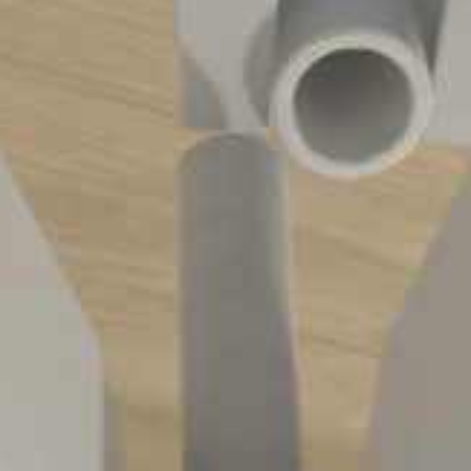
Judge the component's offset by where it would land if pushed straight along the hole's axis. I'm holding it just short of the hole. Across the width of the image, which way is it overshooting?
To the left.
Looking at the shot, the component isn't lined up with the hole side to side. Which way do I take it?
Right
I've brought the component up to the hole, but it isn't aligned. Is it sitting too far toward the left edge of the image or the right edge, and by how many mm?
The left edge, 12 mm
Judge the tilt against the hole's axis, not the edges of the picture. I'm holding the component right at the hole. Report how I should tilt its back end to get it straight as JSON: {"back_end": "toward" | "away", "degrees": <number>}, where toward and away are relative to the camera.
{"back_end": "toward", "degrees": 18}
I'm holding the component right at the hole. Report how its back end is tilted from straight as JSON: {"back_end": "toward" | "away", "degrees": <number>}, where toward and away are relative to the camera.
{"back_end": "away", "degrees": 18}
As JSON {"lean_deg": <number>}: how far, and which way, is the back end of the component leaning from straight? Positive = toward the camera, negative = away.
{"lean_deg": -18}
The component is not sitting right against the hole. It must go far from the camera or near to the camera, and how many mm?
Near to the camera, by 4 mm.
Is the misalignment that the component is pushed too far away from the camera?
Yes
